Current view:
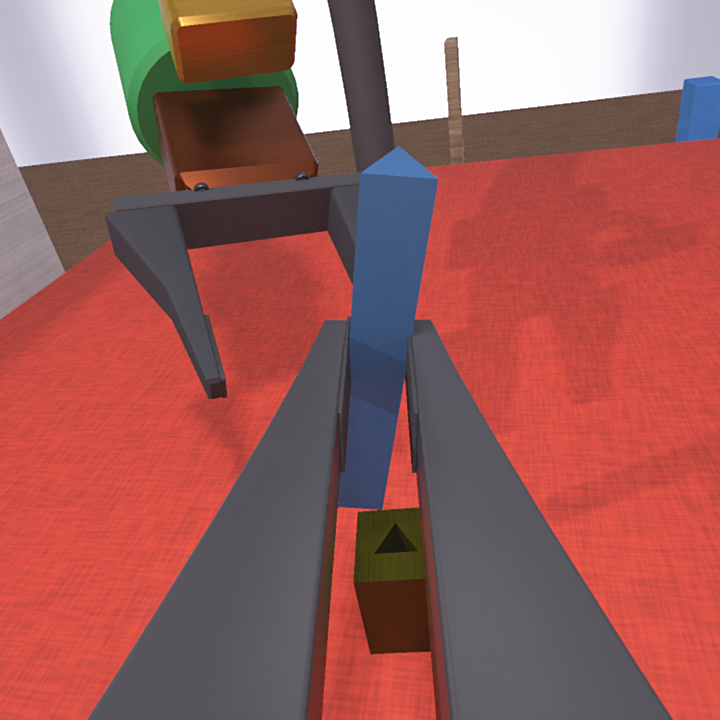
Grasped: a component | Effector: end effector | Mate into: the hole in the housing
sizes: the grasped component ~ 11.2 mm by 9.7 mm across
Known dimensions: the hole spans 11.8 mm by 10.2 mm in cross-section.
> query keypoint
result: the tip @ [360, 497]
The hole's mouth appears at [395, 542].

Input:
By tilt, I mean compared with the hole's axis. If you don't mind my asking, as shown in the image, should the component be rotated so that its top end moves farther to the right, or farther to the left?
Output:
Its top end should move 10° farther to the left.
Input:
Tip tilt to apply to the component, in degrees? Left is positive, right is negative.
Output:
-10°
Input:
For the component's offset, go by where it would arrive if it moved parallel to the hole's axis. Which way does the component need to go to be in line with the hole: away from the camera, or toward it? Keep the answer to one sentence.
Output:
It needs to go toward the camera.
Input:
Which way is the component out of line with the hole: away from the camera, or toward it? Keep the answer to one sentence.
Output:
It is out of line away from the camera.
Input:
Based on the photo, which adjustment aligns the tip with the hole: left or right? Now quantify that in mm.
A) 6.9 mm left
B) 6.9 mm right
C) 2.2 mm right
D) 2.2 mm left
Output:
B
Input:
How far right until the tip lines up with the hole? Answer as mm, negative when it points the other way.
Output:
6.9
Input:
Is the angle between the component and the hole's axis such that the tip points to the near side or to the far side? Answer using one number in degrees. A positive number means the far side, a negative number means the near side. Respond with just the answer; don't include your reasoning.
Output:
14
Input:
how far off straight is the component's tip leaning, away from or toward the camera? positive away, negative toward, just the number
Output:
+14°
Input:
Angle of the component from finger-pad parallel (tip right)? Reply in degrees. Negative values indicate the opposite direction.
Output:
-5
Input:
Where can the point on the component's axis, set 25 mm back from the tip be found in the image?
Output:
[367, 437]
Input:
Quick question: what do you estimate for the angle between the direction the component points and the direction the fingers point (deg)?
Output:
77
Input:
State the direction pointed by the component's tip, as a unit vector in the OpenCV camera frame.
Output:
[-0.06, 0.71, 0.70]
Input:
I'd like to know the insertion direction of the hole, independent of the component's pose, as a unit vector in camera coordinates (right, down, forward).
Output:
[0.14, 0.84, 0.53]
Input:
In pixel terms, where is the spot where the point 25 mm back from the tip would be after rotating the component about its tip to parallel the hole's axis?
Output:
[345, 421]
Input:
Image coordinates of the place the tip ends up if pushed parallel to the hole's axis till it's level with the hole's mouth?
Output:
[370, 543]
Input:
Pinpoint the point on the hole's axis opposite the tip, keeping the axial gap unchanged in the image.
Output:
[387, 495]
